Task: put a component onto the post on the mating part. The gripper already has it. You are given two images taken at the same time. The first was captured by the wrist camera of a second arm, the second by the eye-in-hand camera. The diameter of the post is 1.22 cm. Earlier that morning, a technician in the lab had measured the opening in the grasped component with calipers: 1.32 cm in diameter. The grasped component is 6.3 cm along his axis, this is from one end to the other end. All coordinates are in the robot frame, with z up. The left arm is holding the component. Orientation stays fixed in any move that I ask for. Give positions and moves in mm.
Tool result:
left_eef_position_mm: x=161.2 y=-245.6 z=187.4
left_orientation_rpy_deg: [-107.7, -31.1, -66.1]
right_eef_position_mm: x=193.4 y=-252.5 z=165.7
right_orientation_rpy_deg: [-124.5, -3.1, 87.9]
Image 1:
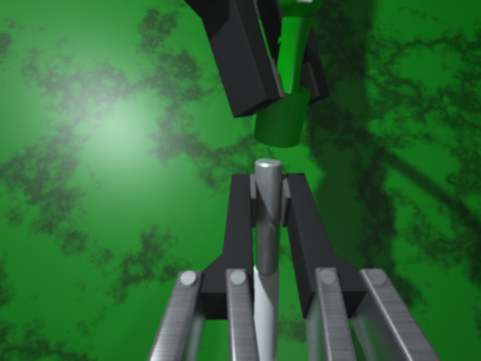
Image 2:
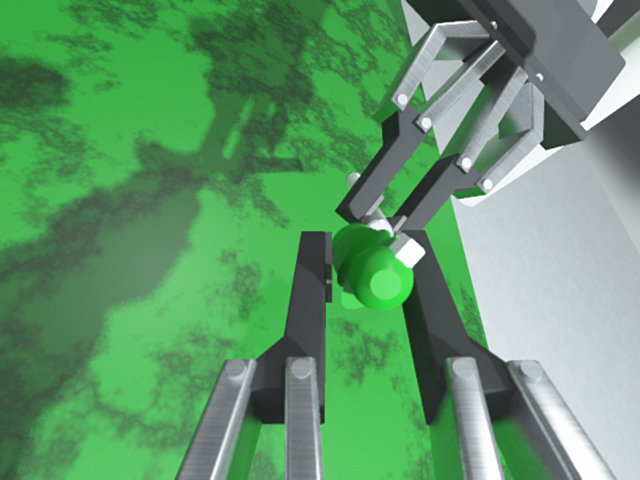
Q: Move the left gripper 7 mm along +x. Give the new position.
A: x=168.2 y=-245.6 z=187.4
